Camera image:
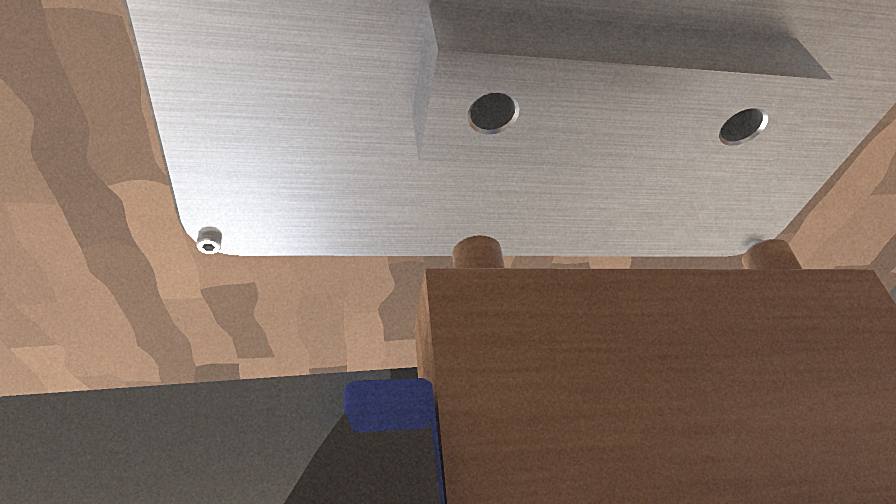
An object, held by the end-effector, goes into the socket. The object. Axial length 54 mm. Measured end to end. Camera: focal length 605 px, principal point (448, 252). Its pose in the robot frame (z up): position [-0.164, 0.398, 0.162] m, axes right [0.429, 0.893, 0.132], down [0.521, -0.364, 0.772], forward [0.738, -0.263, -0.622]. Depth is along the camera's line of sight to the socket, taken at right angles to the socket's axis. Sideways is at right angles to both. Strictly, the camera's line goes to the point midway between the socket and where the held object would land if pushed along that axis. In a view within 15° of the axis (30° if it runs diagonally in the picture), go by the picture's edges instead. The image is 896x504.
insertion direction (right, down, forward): [-0.13, -0.77, 0.62]
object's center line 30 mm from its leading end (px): (695, 443)
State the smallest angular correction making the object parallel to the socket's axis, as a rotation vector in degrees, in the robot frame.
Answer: [-2, 0, 0]
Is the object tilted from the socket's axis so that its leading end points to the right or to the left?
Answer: right
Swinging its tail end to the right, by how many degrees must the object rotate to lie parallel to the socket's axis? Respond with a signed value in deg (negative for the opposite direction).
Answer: 2
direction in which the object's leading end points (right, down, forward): [-0.10, -0.78, 0.61]
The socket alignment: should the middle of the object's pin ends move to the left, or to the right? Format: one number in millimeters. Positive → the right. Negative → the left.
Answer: 7.8
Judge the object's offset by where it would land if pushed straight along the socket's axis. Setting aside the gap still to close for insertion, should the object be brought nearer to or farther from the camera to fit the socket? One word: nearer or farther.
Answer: nearer
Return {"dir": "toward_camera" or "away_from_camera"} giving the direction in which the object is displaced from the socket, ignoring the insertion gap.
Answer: {"dir": "away_from_camera"}
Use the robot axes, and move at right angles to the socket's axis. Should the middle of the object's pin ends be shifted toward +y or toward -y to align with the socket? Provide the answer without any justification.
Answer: +y
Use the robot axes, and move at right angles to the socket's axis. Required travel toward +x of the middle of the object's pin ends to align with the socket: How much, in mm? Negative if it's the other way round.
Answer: -1.6
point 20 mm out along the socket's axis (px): (666, 206)
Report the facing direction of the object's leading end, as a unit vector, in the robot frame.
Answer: [0.00, 0.04, -1.00]
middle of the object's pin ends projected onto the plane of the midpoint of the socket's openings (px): (583, 145)
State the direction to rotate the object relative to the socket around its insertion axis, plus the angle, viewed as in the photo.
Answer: clockwise, 2°
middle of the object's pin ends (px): (625, 249)
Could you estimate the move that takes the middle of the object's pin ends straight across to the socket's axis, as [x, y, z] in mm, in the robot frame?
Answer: [-1.6, 7.7, 0.0]
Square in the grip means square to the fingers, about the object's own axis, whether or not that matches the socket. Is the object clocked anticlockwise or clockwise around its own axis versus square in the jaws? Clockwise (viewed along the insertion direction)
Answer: clockwise
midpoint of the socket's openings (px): (624, 121)
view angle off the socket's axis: 45 degrees
